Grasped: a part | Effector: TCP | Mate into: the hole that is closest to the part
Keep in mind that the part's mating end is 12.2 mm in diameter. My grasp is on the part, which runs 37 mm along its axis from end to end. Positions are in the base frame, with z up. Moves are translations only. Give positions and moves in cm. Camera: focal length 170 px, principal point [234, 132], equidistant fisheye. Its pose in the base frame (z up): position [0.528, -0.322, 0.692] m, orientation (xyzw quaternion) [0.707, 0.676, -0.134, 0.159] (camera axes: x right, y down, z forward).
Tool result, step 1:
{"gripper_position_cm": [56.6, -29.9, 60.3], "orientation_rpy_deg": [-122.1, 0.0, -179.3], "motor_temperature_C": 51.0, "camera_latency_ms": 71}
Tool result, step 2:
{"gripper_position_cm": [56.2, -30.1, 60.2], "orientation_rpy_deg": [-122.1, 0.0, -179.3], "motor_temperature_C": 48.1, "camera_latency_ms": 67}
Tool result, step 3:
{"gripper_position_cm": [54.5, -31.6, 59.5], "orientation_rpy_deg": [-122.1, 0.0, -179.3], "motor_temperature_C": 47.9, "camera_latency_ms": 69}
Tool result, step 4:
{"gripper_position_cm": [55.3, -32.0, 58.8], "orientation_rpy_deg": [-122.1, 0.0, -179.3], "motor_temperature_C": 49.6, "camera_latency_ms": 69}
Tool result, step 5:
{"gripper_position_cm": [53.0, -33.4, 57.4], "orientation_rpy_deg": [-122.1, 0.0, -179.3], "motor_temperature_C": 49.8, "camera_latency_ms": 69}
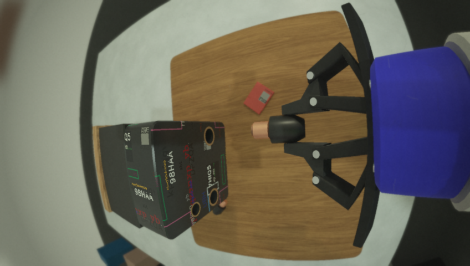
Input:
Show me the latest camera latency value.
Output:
69 ms
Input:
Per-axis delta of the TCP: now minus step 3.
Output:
[-1.5, -1.8, -2.1]
